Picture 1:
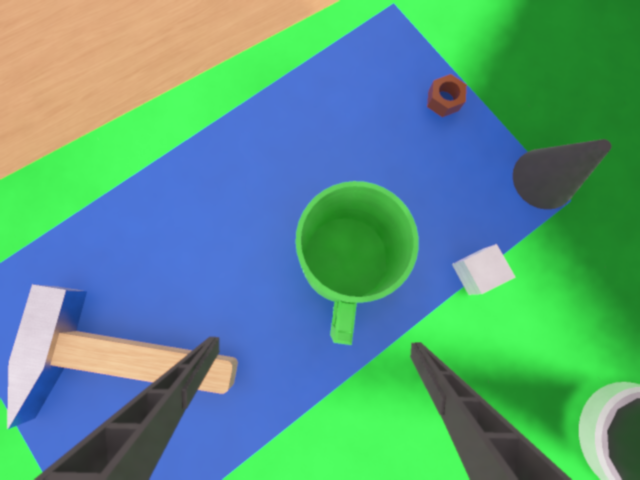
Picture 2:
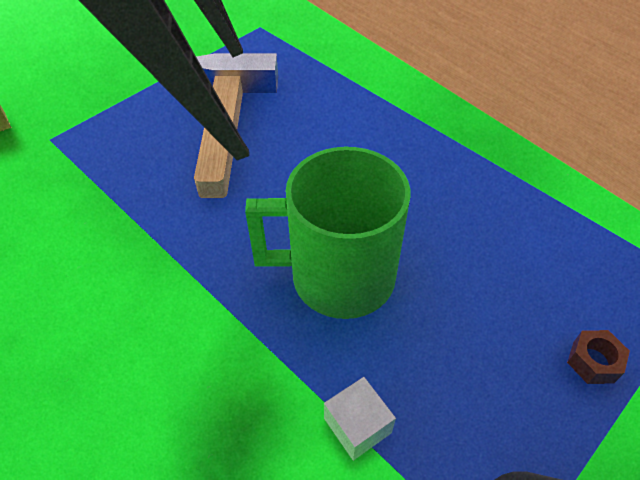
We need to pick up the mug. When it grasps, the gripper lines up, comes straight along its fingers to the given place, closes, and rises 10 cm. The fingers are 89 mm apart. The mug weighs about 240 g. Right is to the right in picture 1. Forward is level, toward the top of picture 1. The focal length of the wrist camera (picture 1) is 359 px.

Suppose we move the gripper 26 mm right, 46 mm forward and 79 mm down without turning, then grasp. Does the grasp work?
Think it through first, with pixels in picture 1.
Open fingertips: [289, 264] and [415, 268]
Their height above the table: 77 mm
Way in: clear.
The fingers overlap it by 23 mm from their tips.
Width at the pads: 75 mm
Once gripped, the pads press on it about 20° from head-on.
Weight: about 240 g
Center of mass: [348, 259]
The pads can hold that.
Answer: Yes.

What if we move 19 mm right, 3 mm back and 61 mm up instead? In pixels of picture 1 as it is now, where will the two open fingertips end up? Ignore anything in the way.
[228, 377] and [526, 385]

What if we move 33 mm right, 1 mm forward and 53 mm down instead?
[296, 334] and [442, 337]
